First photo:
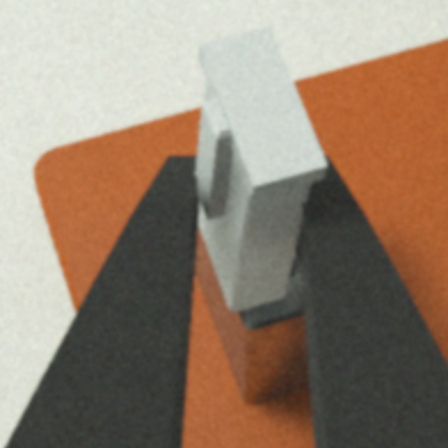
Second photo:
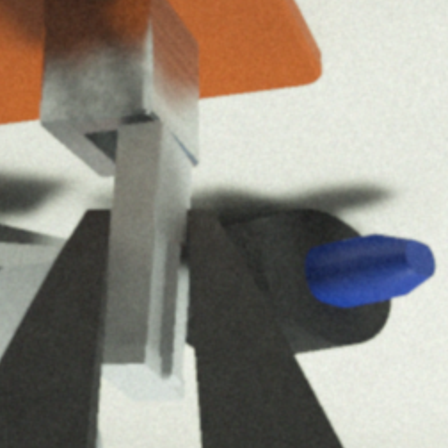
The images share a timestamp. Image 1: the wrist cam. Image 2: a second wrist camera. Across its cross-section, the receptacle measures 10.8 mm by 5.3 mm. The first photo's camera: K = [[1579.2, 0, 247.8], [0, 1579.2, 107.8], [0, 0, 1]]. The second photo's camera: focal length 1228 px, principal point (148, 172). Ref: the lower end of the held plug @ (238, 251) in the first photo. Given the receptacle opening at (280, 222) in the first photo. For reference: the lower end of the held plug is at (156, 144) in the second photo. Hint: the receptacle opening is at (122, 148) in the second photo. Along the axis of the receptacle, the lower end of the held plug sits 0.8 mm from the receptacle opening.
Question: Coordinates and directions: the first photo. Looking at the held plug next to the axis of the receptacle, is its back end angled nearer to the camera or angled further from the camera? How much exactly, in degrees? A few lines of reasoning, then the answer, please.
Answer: Leading end at (238, 251)
20 mm back along its center line: (255, 143)
If it were straight, that would be at (238, 116)
The difference has a component of 25.2 px nearer to the camera
At about 10.92 px/mm, that's 25.2 / 10.92 = 2.3 mm
Its back end leans asin(2.3 / 20) = 7° that way, so its leading end points further from the camera
So: Nearer, 7 deg
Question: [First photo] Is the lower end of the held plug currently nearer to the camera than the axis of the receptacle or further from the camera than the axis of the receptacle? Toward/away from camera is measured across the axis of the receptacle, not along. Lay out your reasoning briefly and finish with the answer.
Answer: The first photo: leading end at (238, 251), receptacle at (280, 222)
The second photo: leading end at (156, 144), receptacle at (122, 148)
Let g be the gap along the axis, d the offset away from the first photo's camera, and s the offset to the right in the first photo
s ≈ -3.6 mm
In the first photo it looks -2.6 mm out along the axis: 0.52 g + 0.85 d + 0.02 s = -2.6
In the second photo it looks -0.4 mm out along the axis: 0.94 g + 0.35 d = -0.4
Solving: g = 0.9 mm, d = -3.5 mm
So: Nearer
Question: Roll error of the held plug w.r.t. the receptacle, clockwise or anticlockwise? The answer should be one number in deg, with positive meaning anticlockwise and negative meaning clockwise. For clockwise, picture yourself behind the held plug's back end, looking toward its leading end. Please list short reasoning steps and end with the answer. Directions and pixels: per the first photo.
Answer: Across its leading end, its midline runs from (210, 259) to (265, 243)
Matched to the receptacle, that would run from (210, 259) to (265, 243)
So it's rolled about 0°
So: 0
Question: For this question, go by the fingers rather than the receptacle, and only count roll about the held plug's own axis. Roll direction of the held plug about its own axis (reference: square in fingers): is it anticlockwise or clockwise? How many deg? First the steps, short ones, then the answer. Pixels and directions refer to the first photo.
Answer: Across its leading end, its midline runs from (210, 259) to (265, 243)
Square in the fingers, that would run from (209, 251) to (267, 252)
So it's rolled about 19° anticlockwise
So: Anticlockwise, 19 deg
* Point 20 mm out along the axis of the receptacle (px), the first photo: (286, 87)
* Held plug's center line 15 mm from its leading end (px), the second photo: (146, 276)
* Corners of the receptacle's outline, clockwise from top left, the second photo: (81, 133), (128, 128), (161, 161), (117, 166)
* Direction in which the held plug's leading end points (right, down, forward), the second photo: [0.07, -0.90, 0.44]
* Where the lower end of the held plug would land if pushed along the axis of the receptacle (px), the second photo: (156, 136)
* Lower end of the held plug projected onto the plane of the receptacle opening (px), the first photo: (238, 256)
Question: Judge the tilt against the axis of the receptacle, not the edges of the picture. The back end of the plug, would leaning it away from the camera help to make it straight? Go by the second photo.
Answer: Yes
